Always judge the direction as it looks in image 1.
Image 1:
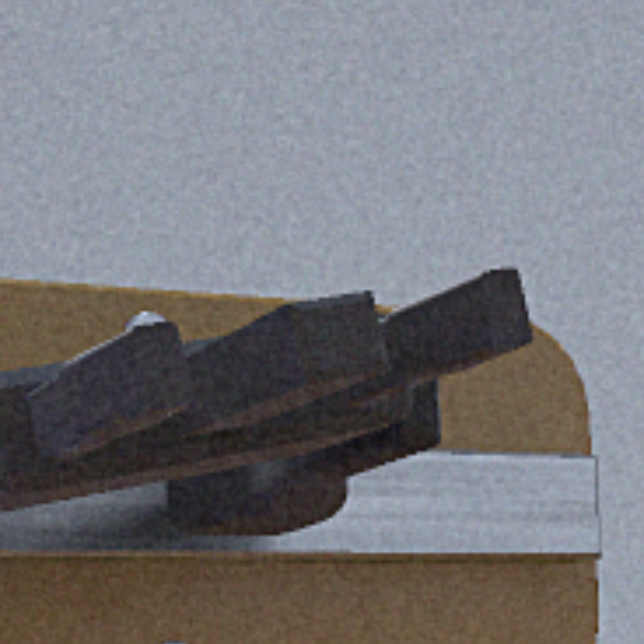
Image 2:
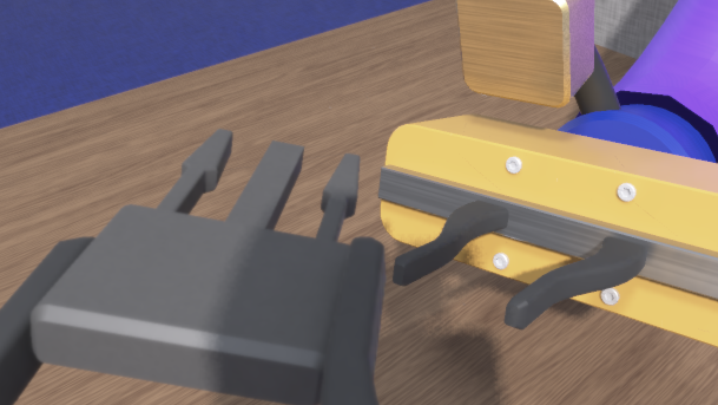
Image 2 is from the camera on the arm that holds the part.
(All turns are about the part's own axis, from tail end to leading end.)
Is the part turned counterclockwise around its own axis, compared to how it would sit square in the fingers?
Yes
